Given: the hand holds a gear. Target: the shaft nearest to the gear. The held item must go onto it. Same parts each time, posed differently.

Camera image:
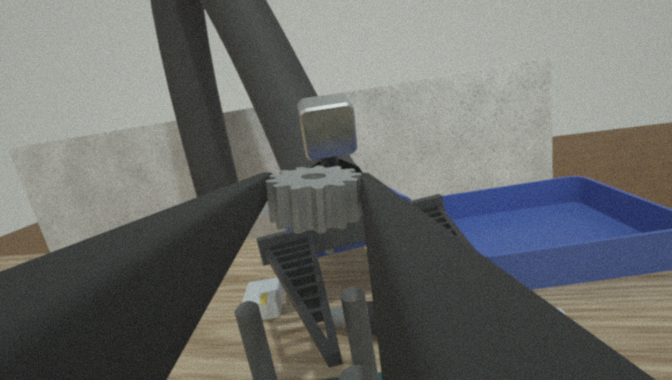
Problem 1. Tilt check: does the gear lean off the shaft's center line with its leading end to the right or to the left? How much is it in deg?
7.0° left
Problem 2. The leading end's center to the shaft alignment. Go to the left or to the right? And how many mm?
8.2 mm right
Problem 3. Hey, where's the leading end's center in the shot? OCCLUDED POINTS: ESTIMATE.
[316, 215]
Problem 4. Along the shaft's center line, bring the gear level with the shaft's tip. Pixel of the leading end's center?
[328, 281]
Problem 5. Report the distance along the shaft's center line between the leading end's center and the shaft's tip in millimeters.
28.4 mm

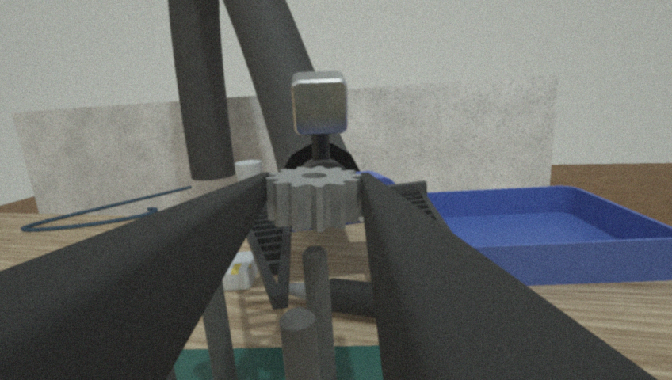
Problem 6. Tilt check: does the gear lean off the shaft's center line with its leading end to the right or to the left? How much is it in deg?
3.7° left
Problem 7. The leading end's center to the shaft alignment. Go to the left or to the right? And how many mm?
1.3 mm left
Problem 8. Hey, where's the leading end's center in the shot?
[314, 215]
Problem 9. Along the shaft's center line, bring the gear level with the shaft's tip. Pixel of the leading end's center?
[316, 240]
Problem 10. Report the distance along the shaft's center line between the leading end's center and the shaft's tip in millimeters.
10.2 mm

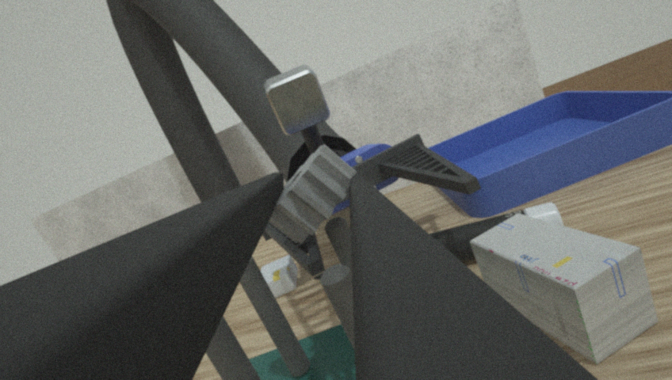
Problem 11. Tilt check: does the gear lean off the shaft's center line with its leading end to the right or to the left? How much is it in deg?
25.3° right
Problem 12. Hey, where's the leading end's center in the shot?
[325, 206]
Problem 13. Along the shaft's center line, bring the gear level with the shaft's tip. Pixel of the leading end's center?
[333, 223]
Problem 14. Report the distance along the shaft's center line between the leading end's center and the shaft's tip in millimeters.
7.6 mm

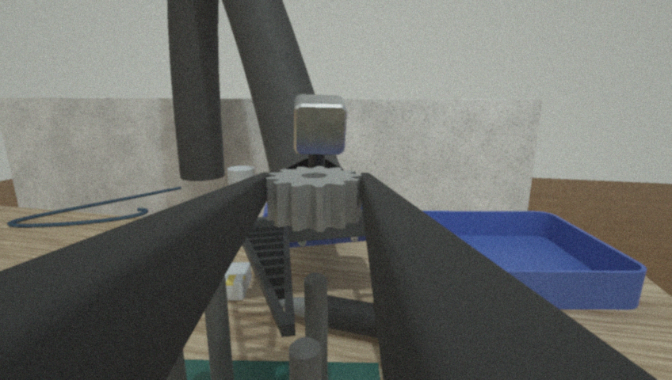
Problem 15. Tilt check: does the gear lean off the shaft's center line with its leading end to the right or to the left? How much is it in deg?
0.0°
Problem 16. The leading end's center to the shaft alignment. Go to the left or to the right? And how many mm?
0.0 mm
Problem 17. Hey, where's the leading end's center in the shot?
[314, 215]
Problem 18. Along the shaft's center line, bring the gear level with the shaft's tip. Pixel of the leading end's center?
[315, 275]
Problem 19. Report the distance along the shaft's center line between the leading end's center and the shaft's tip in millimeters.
25.4 mm
